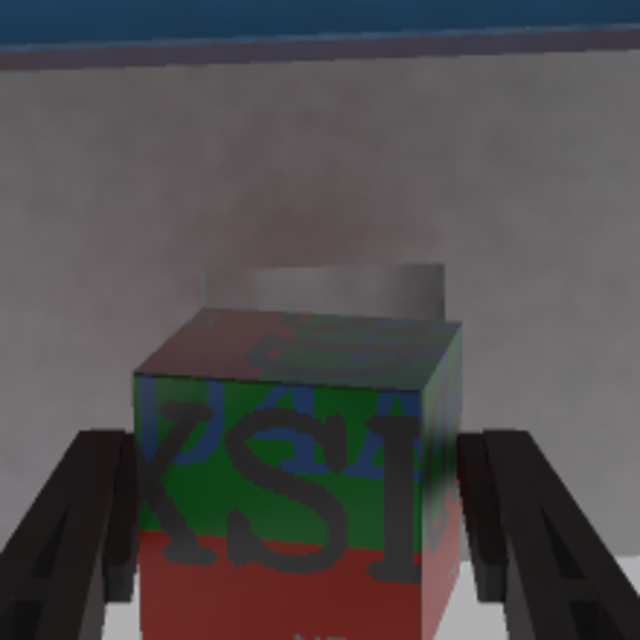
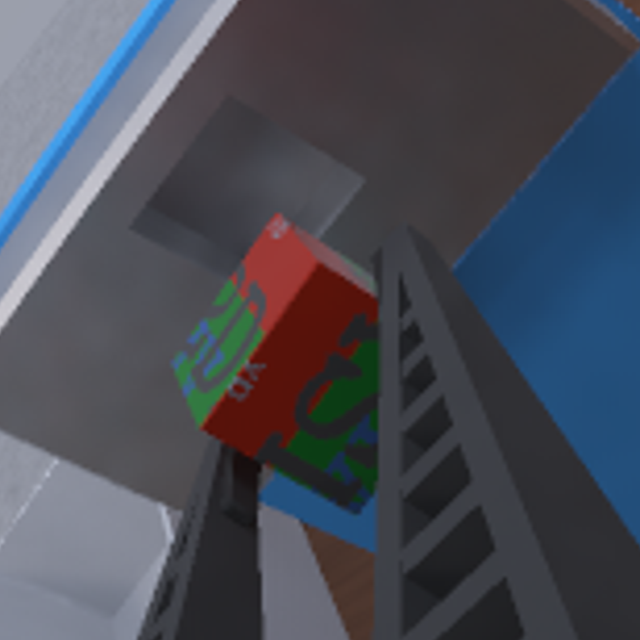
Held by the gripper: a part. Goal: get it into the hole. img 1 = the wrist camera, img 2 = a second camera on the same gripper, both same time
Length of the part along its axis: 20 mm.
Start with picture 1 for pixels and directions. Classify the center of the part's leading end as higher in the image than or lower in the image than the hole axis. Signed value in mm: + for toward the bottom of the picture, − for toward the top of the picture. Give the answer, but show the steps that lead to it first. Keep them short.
Leading end at (332, 439), hole at (326, 386)
Gap along the axis ≈ 31.5 mm
Pushed straight in, it lands at (325, 364)
Its miss has a component of 22.1 px toward the top of the picture
Scale that way ≈ 9.37 px/mm
Offset = 22.1 / 9.37 = 2.4 mm
=> -2.4
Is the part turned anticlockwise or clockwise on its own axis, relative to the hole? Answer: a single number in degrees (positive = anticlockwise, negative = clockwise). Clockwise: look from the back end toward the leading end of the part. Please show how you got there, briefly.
Across its leading end, its midline runs from (206, 430) to (461, 448)
Matched to the hole, that would run from (206, 435) to (461, 444)
So it's rolled about 2° clockwise
=> -2
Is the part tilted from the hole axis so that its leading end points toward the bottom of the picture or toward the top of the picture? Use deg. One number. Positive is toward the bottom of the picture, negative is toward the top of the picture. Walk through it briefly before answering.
Leading end at (332, 439)
20 mm back along its center line: (276, 522)
If it were straight, that would be at (337, 504)
The difference has a component of 20.5 px toward the bottom of the picture
At about 12.41 px/mm, that's 20.5 / 12.41 = 1.7 mm
Its back end leans asin(1.7 / 20) = 5° that way, so its leading end points toward the top of the picture
=> -5
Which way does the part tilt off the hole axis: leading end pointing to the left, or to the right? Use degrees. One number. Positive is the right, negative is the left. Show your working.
Leading end at (332, 439)
20 mm back along its center line: (276, 522)
If it were straight, that would be at (337, 504)
The difference has a component of 61.1 px to the left
At about 12.87 px/mm, that's 61.1 / 12.87 = 4.7 mm
Its back end leans asin(4.7 / 20) = 14° that way, so its leading end points to the right
=> 14
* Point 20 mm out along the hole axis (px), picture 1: (330, 433)
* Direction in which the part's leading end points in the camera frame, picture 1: [0.24, -0.25, 0.94]
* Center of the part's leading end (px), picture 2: (295, 333)
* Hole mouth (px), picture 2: (247, 203)
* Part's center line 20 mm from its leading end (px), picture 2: (338, 394)
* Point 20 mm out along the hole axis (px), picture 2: (267, 276)
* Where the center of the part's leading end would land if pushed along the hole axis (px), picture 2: (260, 211)
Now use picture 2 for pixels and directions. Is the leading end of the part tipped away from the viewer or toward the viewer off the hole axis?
Away
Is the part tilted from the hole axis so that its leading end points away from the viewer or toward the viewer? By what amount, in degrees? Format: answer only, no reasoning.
Away, 12°
